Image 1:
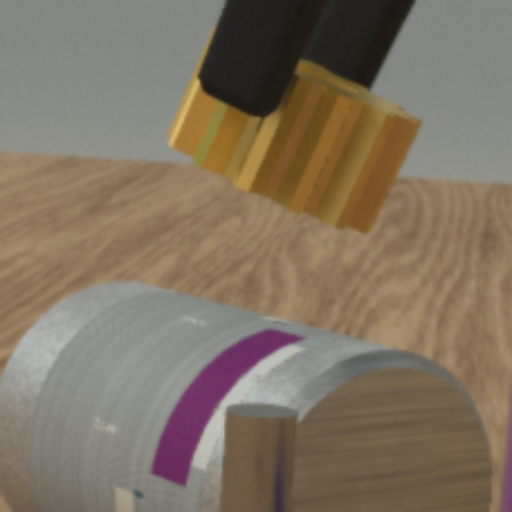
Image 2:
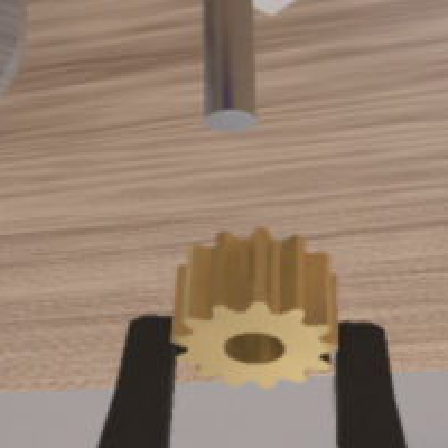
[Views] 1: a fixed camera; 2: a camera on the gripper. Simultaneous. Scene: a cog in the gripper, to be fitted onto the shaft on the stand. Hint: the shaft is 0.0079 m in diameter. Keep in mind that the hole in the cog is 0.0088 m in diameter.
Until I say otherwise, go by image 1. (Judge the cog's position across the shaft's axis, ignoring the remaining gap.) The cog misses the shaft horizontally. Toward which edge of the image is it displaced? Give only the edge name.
left
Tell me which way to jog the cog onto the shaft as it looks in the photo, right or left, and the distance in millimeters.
Right, 0.8 millimeters
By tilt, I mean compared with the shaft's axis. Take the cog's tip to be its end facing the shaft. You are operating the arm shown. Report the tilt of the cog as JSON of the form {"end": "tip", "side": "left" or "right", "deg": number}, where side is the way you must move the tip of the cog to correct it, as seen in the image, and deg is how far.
{"end": "tip", "side": "right", "deg": 21}
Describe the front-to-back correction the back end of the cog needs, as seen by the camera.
Leaning away from the camera
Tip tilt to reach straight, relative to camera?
4° toward the camera.
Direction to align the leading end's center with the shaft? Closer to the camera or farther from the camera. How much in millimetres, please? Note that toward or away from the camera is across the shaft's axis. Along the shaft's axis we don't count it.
farther, 3.3 mm
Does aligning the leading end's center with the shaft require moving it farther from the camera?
yes
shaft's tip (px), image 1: (262, 410)
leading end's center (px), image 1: (269, 184)
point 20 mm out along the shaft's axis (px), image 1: (274, 225)
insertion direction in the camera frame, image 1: [-0.05, 0.96, 0.26]
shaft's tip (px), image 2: (230, 121)
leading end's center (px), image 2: (256, 278)
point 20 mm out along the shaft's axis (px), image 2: (232, 249)
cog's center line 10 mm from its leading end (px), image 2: (254, 335)
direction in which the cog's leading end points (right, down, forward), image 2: [0.03, -0.87, 0.49]
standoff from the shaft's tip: 24.5 mm
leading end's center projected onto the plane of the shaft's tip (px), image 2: (252, 120)
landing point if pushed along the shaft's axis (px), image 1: (254, 416)
